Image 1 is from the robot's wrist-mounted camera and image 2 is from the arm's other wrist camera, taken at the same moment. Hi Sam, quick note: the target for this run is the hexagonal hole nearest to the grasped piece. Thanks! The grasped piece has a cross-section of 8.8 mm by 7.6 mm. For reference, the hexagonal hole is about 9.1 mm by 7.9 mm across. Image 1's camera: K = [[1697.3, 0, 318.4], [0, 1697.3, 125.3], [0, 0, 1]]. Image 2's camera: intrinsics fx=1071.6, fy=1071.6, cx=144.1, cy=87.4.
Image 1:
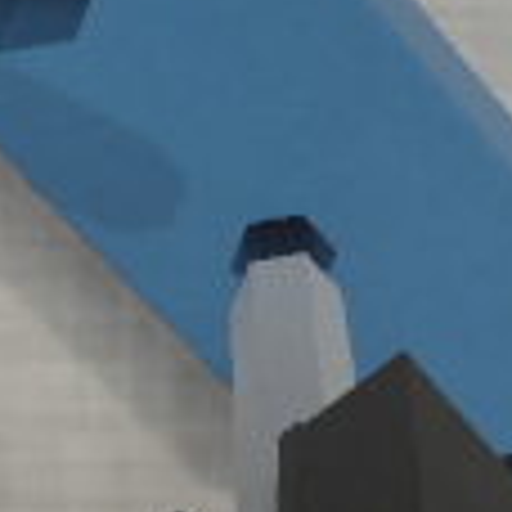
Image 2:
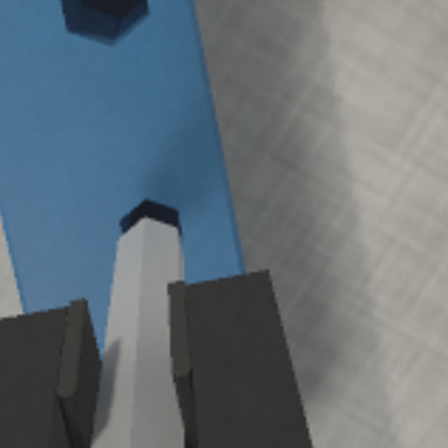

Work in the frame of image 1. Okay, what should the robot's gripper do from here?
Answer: It's lined up and straight, so slide it straight in.
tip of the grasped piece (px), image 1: (285, 300)
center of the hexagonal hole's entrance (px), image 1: (282, 262)
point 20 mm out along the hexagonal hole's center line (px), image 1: (293, 379)
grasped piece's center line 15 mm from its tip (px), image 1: (294, 394)
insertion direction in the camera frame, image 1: [-0.06, -0.35, 0.94]
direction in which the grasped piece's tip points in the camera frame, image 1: [-0.06, -0.35, 0.94]
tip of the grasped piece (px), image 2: (151, 249)
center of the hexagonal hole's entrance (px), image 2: (151, 231)
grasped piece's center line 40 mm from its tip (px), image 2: (145, 399)
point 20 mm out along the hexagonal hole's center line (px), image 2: (149, 287)
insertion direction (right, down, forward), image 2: [0.02, -0.19, 0.98]
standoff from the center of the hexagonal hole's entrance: 7.2 mm
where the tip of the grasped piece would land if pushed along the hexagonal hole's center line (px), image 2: (152, 231)
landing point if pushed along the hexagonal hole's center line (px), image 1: (282, 262)
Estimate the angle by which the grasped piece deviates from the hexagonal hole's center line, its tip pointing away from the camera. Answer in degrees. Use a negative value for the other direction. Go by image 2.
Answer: 0
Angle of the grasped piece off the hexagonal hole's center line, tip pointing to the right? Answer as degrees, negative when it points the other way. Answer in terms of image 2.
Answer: 0
